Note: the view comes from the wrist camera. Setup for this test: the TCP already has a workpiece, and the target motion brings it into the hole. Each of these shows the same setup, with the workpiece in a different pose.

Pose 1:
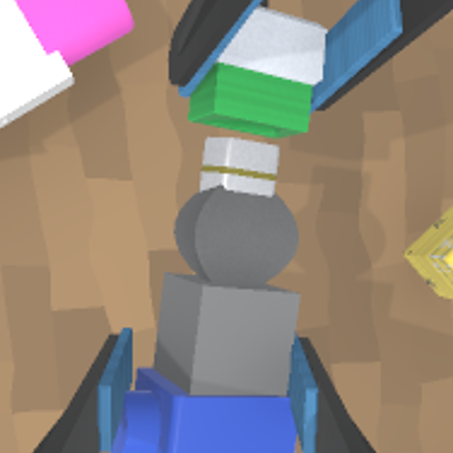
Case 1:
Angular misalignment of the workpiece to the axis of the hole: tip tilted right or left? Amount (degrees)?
right, 1.9 deg

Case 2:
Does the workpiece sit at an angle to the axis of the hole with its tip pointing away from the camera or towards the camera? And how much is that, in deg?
towards, 4.6 deg

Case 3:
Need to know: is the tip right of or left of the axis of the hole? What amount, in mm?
right, 0.4 mm
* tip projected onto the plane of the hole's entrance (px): (250, 123)
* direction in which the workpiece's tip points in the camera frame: [0.13, -0.99, -0.12]

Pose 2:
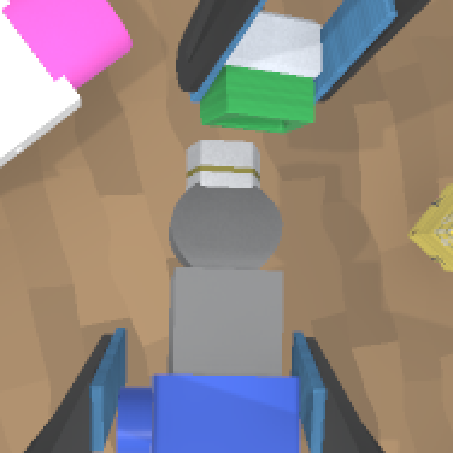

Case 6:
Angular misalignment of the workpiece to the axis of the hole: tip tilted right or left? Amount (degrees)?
right, 2.2 deg

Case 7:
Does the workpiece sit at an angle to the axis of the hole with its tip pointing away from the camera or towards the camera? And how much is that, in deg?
away, 6.5 deg

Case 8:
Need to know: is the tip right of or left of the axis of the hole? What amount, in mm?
left, 7.7 mm
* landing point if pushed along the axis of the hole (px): (225, 122)
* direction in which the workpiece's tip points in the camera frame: [0.02, -0.99, 0.11]

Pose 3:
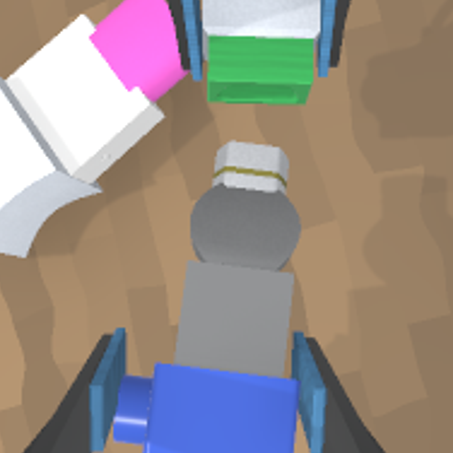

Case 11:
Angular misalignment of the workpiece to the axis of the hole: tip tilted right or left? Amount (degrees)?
right, 5.9 deg

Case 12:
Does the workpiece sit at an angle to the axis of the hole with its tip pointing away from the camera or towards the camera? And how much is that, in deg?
away, 3.0 deg

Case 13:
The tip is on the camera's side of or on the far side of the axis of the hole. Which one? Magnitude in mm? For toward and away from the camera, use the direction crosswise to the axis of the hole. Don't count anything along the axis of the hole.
far side, 5.6 mm

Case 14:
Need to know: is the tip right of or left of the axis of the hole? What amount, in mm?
left, 0.8 mm
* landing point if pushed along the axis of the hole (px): (254, 102)
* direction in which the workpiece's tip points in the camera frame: [0.12, -0.98, 0.16]

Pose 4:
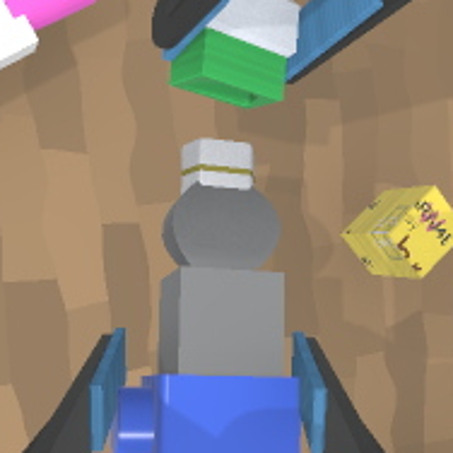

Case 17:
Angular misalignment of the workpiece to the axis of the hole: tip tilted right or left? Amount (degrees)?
left, 4.2 deg

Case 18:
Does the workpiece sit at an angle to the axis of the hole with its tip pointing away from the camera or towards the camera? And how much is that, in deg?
away, 6.0 deg

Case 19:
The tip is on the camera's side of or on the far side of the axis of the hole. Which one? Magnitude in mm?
camera's side, 0.2 mm

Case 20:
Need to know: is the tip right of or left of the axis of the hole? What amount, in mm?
right, 0.1 mm
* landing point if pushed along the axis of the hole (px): (226, 93)
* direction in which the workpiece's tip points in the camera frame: [0.02, -0.99, 0.11]

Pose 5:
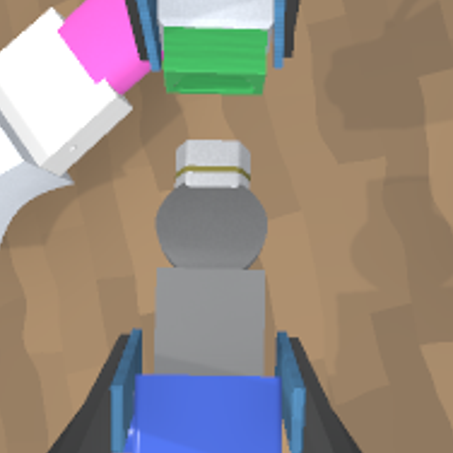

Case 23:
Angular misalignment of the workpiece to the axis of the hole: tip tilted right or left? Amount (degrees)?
0.0 deg

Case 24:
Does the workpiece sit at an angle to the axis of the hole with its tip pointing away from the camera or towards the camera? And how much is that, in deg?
0.0 deg

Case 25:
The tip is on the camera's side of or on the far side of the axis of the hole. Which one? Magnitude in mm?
0.0 mm

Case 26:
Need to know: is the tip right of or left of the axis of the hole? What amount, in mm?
0.0 mm
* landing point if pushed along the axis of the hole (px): (214, 83)
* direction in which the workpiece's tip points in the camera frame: [0.02, -0.99, 0.11]

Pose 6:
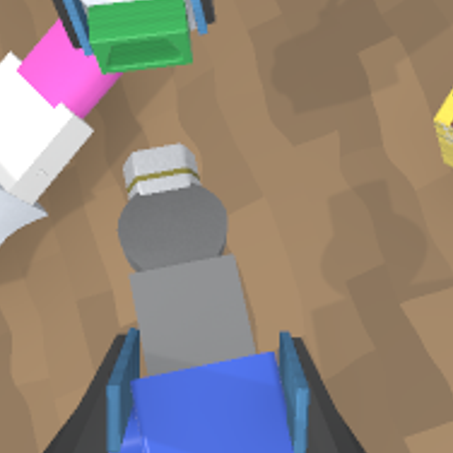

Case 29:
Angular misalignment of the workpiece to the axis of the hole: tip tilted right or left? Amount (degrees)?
left, 7.0 deg

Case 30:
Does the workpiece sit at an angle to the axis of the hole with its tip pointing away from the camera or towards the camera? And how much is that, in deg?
towards, 5.2 deg

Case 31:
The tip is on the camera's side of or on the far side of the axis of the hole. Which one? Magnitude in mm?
far side, 2.5 mm

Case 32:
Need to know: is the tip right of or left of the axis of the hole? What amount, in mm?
right, 1.8 mm
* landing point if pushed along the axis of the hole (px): (150, 60)
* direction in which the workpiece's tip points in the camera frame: [-0.21, -0.96, 0.20]

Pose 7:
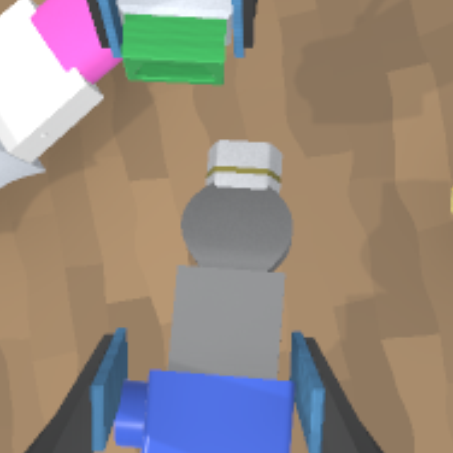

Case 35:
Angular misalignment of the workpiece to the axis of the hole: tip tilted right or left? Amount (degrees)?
right, 2.5 deg

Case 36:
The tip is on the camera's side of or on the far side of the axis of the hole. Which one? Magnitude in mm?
camera's side, 1.1 mm

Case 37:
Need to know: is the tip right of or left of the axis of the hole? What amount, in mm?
right, 17.4 mm
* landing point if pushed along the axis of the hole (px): (248, 74)
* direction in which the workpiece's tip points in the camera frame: [0.08, -0.99, 0.11]

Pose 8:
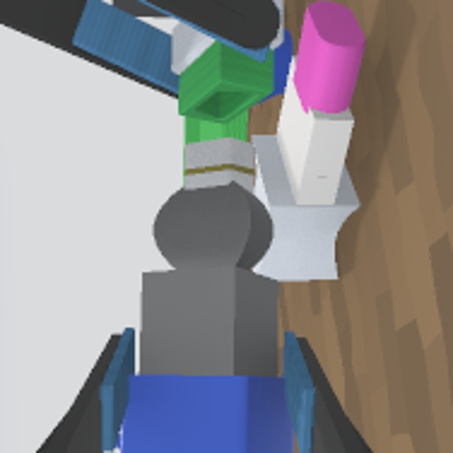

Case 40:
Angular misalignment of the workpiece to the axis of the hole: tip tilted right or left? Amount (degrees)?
left, 0.2 deg

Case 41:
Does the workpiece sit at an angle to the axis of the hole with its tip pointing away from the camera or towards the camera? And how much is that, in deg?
towards, 0.2 deg

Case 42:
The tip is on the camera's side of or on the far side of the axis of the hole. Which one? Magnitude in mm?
camera's side, 0.8 mm

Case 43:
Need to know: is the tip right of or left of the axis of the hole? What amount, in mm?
left, 1.8 mm
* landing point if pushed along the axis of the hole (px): (216, 103)
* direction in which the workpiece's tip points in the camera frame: [0.02, -0.99, 0.11]
